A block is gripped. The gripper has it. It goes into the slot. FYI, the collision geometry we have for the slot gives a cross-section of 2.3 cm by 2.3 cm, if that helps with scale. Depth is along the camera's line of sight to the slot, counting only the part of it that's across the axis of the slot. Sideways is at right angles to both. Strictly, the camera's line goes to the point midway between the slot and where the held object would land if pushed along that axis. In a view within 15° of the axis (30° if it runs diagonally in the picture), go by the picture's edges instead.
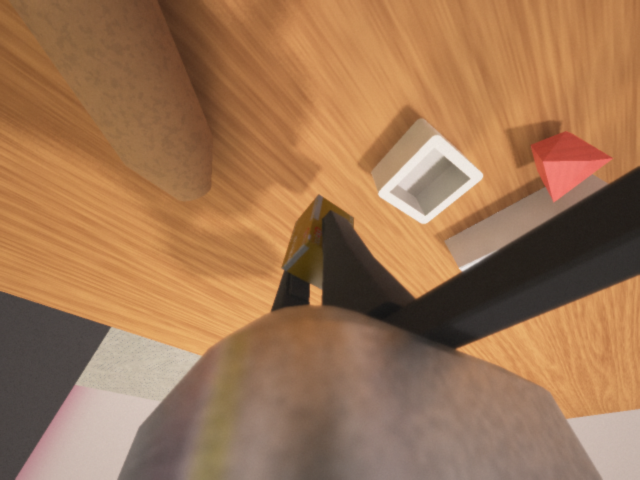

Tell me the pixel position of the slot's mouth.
(429, 185)

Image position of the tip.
(324, 219)

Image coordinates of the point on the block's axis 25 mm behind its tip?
(316, 263)

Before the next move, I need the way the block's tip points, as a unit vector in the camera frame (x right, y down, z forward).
[0.11, -0.66, 0.75]

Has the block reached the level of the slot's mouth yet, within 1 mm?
No

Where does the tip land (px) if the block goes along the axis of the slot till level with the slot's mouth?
(323, 206)

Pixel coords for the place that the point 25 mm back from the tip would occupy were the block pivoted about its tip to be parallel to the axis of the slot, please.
(326, 265)

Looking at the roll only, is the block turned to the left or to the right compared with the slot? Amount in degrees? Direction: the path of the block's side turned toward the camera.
0°

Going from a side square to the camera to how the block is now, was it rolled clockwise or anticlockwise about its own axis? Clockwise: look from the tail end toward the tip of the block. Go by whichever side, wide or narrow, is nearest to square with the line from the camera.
Clockwise

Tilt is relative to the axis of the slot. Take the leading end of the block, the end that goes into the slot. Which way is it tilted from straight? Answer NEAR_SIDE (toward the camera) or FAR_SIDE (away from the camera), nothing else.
FAR_SIDE

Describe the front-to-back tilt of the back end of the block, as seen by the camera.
Leaning toward the camera

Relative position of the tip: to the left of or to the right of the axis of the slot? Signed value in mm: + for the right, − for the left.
-44.0

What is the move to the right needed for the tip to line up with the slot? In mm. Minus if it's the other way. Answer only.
44.0
